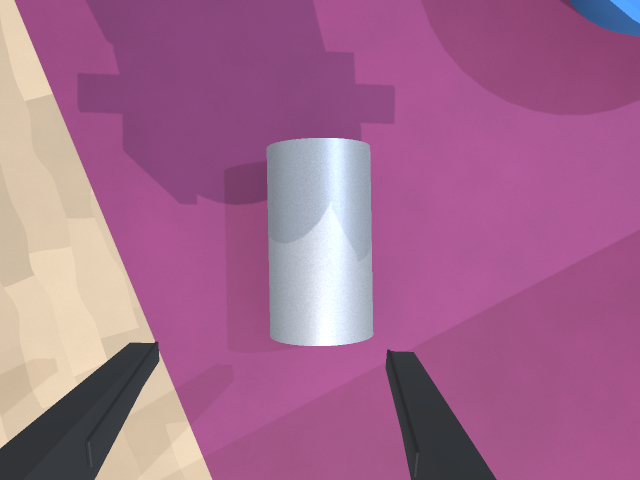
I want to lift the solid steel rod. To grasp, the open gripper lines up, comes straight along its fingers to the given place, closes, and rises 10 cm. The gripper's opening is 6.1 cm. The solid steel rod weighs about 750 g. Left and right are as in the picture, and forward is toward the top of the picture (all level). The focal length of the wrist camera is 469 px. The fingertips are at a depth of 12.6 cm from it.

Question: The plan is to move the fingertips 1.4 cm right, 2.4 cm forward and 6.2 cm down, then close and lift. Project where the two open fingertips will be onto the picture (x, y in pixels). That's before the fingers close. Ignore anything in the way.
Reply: [245, 251] and [397, 256]

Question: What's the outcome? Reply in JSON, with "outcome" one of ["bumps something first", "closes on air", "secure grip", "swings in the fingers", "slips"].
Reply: {"outcome": "secure grip"}
